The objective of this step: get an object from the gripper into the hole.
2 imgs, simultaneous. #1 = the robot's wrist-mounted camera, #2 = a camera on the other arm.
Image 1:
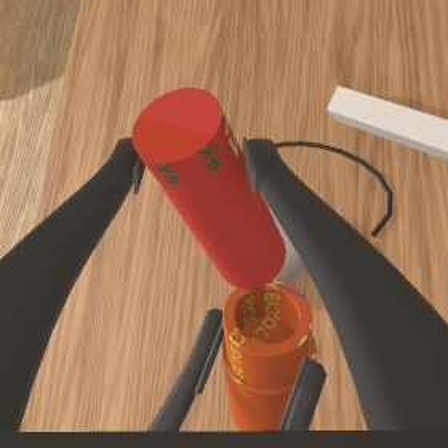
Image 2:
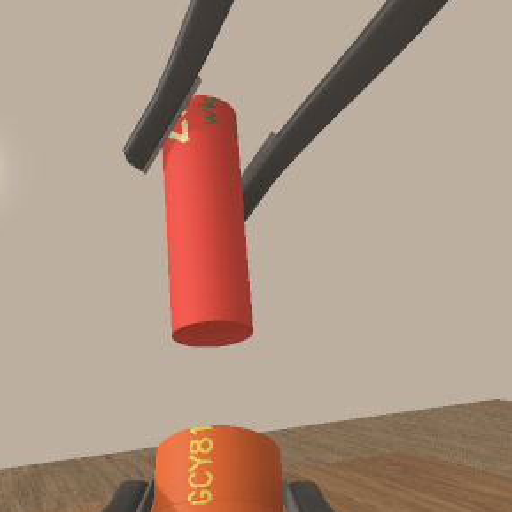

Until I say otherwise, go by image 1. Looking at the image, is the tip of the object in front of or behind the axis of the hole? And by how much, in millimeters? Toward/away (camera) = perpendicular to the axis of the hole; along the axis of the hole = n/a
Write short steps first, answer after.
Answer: Image 1: tip at x=250, y=254, hole at x=267, y=313
Image 2: tip at x=212, y=334, hole at x=218, y=454
Let g be the gap along the axis, d the offset away from image 1's camera, and s the offset to the right in image 1
s ≈ -4.0 mm
In image 1 it looks 16.7 mm out along the axis: 0.59 g + 0.81 d + 0.01 s = 16.7
In image 2 it looks 31.8 mm out along the axis: 0.9 g - 0.37 d - 0.24 s = 31.8
Solving: g = 32.9 mm, d = -3.3 mm
Final answer: In front, 3.3 mm
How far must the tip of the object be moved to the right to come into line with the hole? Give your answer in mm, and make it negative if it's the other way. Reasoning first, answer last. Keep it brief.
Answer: Tip at x=250, y=254, hole at x=267, y=313
Gap along the axis ≈ 33.0 mm
Pushed straight in, it lands at x=255, y=322
Its miss has a component of 12.0 px to the left
Scale that way ≈ 2.97 px/mm
Offset = 12.0 / 2.97 = 4.0 mm
Final answer: 4.0
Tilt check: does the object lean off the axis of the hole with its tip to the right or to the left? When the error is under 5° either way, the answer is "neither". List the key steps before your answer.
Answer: Tip at x=250, y=254
50 mm back along its center line: x=196, y=159
If it were straight, that would be at x=241, y=120
The difference has a component of 45.6 px to the left
At about 3.98 px/mm, that's 45.6 / 3.98 = 11.5 mm
Its back end leans asin(11.5 / 50) = 13° that way, so its tip points to the right
Final answer: Right
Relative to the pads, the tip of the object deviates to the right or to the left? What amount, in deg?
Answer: Right, 20°
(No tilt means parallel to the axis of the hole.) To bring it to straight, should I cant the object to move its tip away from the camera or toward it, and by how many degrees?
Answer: Tip toward the camera, 14°
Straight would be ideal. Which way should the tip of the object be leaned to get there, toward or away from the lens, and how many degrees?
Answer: Toward the lens, 14°
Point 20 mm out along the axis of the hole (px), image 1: x=265, y=274
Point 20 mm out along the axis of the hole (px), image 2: x=218, y=385
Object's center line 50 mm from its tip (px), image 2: x=201, y=166
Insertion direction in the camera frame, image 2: [-0.01, 0.87, -0.50]
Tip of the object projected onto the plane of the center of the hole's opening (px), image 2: x=211, y=445
